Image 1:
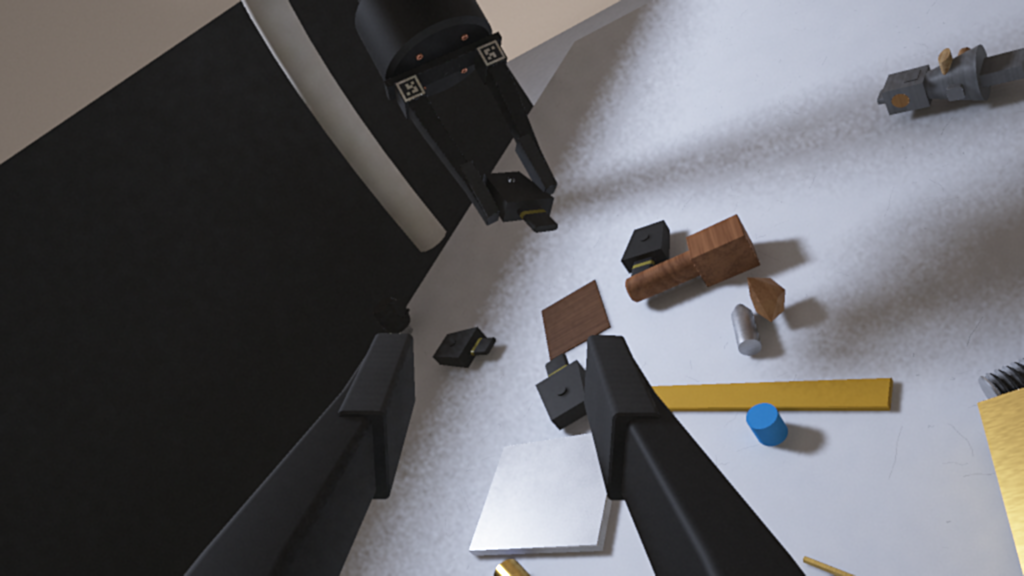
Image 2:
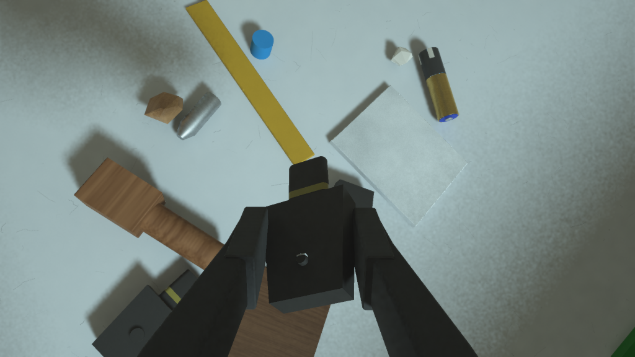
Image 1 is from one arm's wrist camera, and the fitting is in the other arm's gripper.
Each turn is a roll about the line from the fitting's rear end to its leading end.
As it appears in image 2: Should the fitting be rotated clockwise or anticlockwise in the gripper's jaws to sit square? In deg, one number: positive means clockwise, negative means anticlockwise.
25
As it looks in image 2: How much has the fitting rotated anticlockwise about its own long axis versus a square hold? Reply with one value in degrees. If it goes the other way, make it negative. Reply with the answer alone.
25
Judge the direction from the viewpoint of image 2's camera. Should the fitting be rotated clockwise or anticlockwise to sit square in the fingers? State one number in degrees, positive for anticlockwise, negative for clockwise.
-25
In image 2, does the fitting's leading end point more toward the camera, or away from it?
Away
